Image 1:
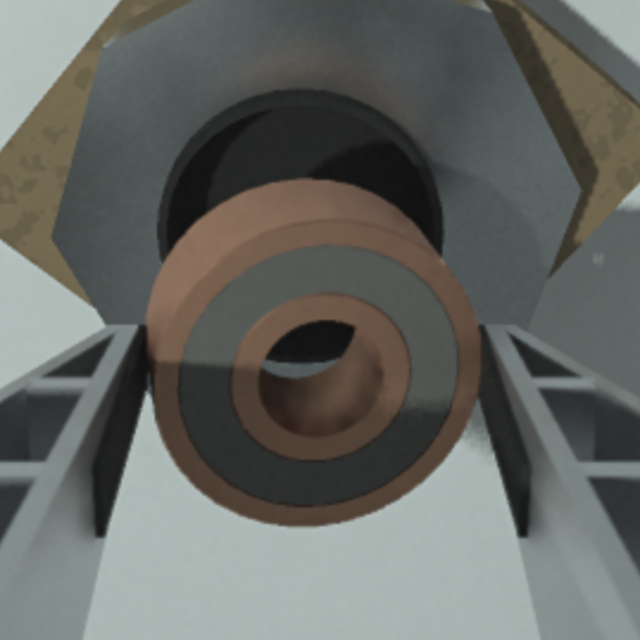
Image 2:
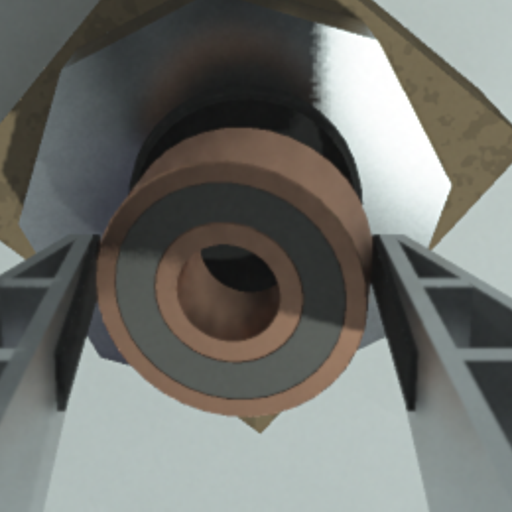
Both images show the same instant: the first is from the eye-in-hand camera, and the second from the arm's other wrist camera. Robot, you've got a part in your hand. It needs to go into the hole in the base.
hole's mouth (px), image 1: (300, 234)
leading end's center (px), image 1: (299, 324)
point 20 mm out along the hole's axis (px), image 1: (299, 289)
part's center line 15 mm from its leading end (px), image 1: (321, 377)
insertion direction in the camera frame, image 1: [0.00, -0.25, 0.97]
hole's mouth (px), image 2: (245, 205)
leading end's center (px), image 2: (246, 248)
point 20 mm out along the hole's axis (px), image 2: (246, 251)
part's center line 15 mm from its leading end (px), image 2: (228, 292)
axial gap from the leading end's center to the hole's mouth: 25.0 mm
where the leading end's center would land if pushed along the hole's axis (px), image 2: (244, 191)
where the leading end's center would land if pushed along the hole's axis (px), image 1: (301, 251)

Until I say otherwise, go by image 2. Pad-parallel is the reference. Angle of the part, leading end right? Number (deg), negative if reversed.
10

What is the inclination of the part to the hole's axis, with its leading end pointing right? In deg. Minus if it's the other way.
10

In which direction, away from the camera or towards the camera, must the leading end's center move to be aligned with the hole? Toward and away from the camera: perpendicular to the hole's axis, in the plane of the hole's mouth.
away
